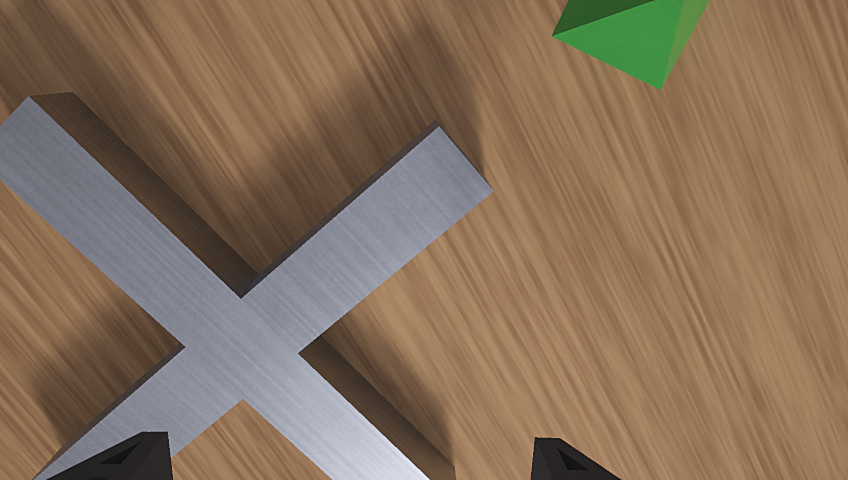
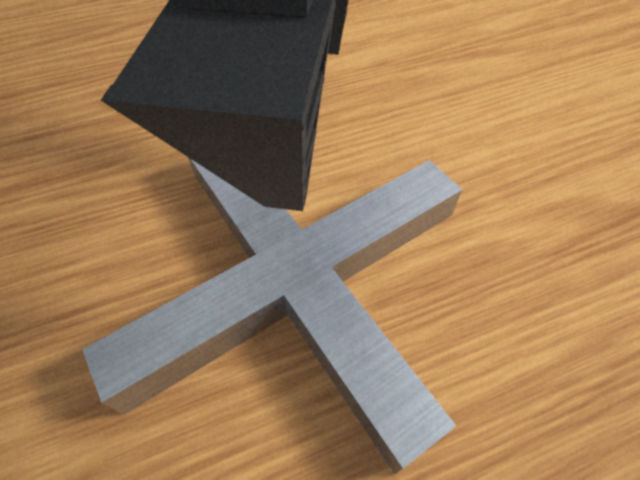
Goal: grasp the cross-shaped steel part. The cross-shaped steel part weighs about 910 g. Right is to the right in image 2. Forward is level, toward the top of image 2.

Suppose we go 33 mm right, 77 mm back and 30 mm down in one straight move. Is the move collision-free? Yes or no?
Yes
